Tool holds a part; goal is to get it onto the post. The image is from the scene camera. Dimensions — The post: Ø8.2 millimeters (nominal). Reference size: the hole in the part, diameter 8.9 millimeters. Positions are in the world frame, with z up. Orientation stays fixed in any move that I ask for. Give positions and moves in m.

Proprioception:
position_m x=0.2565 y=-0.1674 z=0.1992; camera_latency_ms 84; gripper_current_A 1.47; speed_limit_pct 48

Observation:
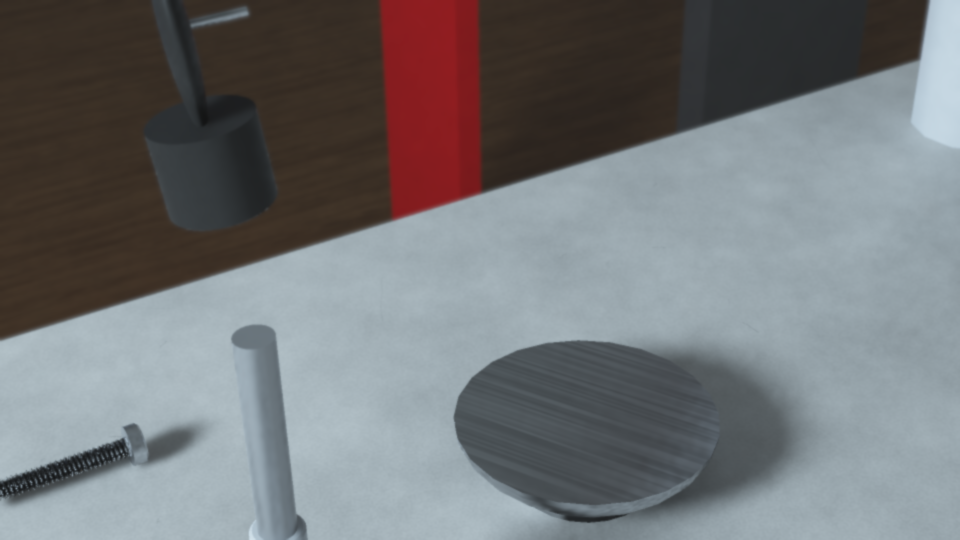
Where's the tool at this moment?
x=0.2565 y=-0.1674 z=0.1992
